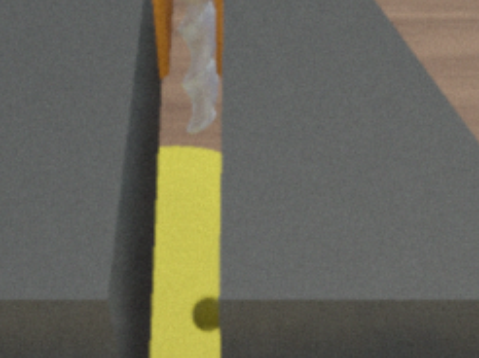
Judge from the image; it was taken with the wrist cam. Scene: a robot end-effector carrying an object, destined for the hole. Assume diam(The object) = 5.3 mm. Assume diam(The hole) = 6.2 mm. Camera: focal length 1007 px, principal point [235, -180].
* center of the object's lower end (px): [201, 121]
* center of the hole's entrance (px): [208, 313]
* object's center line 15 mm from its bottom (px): [199, 65]
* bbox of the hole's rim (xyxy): [191, 296, 224, 331]
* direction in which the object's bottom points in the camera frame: [-0.01, 0.72, 0.69]
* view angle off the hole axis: 21 deg
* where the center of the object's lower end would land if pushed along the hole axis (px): [208, 296]
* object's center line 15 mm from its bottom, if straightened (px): [198, 64]
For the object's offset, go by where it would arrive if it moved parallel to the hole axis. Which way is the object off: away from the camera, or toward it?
away
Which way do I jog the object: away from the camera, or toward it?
toward
